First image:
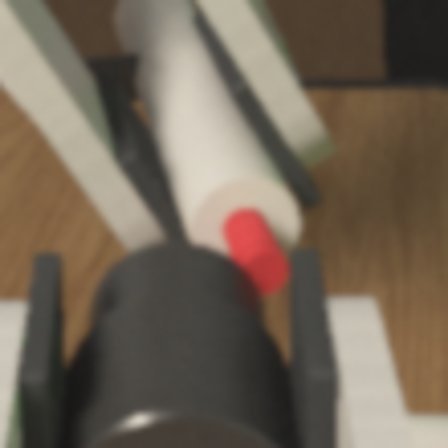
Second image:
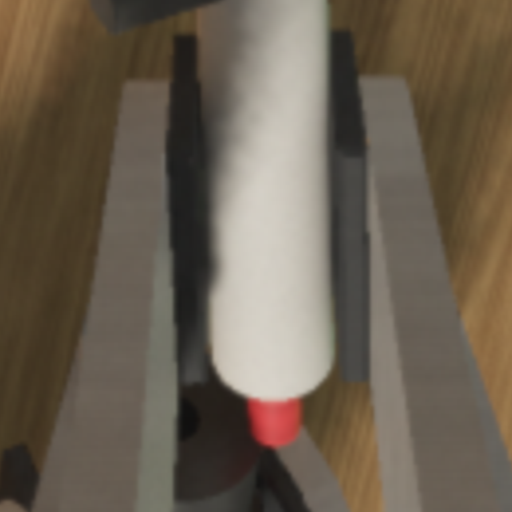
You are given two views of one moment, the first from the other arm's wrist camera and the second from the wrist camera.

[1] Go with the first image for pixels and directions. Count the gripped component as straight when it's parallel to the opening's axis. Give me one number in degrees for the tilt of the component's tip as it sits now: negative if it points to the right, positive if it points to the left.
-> -9°
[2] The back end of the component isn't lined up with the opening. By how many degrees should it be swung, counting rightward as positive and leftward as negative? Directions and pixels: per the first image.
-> +9°
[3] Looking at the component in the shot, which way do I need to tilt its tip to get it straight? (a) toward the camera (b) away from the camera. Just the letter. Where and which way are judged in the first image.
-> b
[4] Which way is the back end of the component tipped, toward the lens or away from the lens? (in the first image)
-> Away from the lens
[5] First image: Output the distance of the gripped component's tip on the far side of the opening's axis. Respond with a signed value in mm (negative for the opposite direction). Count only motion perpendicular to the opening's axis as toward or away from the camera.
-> -3.9
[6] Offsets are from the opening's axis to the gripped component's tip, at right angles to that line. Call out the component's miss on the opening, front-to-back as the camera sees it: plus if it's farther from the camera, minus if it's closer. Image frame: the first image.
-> -3.9 mm
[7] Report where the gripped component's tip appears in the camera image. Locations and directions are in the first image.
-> [264, 273]
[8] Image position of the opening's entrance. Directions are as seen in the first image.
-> [177, 318]
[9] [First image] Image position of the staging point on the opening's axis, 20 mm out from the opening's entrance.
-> [175, 196]
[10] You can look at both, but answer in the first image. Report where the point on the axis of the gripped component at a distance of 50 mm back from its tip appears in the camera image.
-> [173, 61]
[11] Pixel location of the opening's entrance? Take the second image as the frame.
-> [172, 417]
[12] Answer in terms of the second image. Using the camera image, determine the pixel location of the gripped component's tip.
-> [275, 424]
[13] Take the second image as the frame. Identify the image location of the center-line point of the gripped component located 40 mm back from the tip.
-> [262, 25]
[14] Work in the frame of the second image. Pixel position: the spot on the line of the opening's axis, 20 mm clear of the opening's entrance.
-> [204, 227]
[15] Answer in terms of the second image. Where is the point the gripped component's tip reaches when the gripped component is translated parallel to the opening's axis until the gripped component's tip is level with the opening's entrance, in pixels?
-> [274, 429]
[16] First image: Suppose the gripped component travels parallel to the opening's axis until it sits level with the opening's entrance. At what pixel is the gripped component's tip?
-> [265, 276]
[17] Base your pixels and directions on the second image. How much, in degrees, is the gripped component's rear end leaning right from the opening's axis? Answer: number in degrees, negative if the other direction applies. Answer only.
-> -10
